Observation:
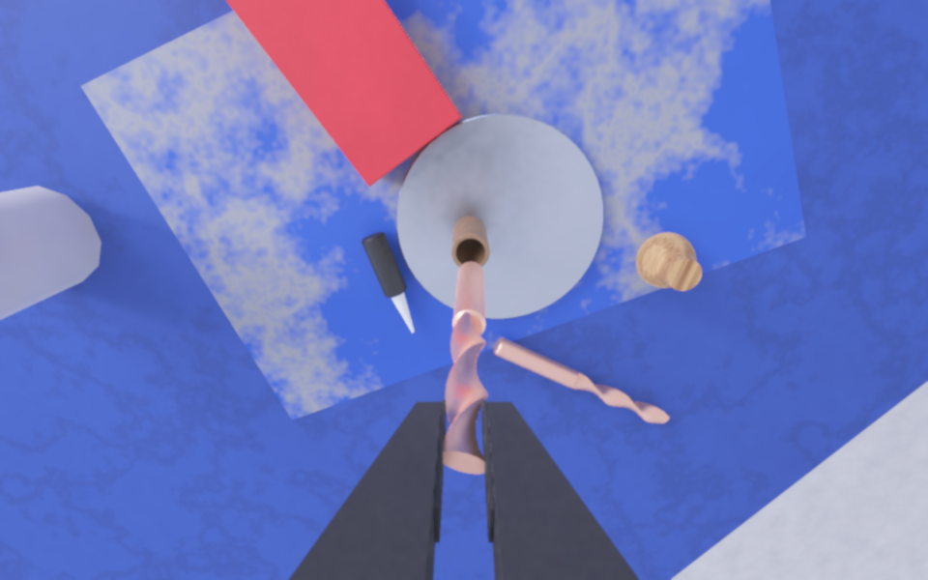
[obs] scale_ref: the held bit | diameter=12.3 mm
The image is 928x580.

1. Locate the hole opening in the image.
(470,252)

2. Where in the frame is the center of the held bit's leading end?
(470,272)

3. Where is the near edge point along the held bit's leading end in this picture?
(470,263)

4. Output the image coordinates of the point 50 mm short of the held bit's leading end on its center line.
(469,316)

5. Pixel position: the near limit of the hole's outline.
(469,238)

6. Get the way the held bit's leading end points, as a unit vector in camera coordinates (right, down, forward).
[0.03, -0.37, 0.93]

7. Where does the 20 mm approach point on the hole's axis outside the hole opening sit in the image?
(471,264)

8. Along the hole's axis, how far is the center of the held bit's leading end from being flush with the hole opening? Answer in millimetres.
14 mm

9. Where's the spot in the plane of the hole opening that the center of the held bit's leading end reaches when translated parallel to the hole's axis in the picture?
(470,263)

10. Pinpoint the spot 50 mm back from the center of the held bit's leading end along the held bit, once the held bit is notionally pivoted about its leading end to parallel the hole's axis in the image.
(472,314)

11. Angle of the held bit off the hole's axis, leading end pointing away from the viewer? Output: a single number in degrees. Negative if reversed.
-1

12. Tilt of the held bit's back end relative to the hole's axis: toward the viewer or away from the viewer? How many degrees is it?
Away, 1 degree

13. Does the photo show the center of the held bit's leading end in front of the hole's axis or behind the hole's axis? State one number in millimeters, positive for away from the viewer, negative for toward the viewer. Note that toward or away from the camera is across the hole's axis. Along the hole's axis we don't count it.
6
